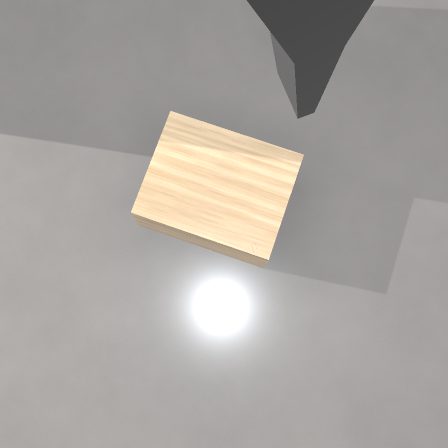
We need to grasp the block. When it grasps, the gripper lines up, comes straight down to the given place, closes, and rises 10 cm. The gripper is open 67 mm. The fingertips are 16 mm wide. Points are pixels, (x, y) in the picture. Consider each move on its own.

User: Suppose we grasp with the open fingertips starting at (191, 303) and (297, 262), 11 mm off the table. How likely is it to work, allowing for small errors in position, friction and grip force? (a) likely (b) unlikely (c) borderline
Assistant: b

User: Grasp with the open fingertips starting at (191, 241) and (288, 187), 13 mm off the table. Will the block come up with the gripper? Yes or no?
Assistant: No
